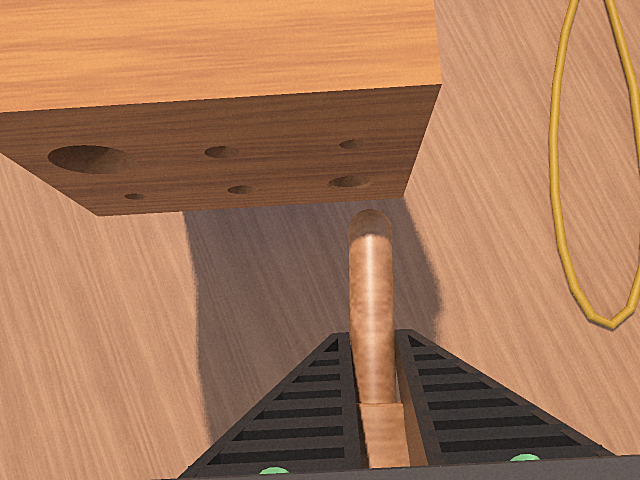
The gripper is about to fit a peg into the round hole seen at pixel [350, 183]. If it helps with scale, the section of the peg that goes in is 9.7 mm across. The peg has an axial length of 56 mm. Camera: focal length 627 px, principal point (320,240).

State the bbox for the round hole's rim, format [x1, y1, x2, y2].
[329, 176, 370, 189]

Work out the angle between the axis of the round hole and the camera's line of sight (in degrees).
73°

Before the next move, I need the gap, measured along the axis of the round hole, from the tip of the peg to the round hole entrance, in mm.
9.8 mm

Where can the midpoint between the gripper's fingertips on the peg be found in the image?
(372,345)

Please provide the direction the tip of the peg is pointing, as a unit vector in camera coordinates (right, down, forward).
[-0.01, -0.98, 0.21]

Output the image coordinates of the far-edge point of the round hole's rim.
(350,189)

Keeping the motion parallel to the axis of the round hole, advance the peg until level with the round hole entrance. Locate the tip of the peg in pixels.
(366,169)

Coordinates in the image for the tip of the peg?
(369,210)

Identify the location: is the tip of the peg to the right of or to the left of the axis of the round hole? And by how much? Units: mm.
right, 4.1 mm

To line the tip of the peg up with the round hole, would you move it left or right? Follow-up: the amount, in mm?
left, 4.1 mm

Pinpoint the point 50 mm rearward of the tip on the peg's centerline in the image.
(374,439)

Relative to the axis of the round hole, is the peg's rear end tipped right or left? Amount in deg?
left, 3°

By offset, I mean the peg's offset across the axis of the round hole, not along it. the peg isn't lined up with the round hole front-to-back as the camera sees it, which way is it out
forward, toward the camera

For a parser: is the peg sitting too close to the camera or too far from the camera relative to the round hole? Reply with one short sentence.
It is too close to the camera.
